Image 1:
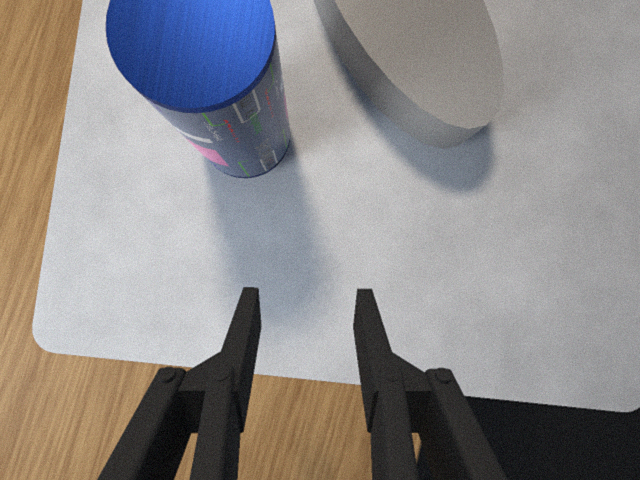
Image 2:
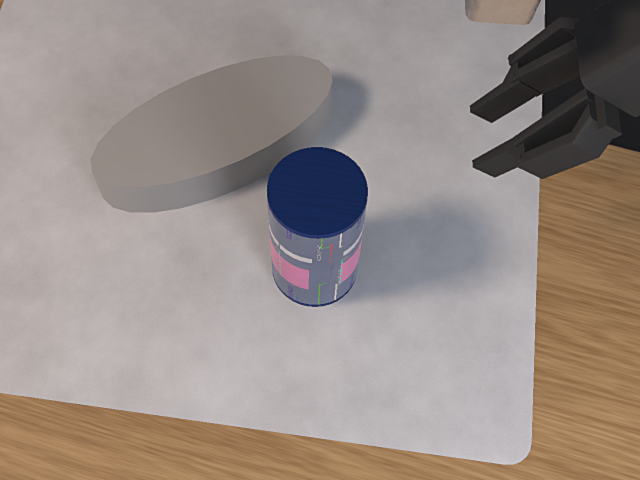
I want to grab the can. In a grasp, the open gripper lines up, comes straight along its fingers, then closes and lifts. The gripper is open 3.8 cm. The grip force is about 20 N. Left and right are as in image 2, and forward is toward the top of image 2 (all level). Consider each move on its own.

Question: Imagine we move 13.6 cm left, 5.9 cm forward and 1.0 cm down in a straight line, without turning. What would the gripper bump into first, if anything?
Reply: Nothing

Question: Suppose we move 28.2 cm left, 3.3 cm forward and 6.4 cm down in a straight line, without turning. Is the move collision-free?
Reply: No.

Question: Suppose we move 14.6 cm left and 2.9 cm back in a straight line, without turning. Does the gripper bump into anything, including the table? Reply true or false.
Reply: true
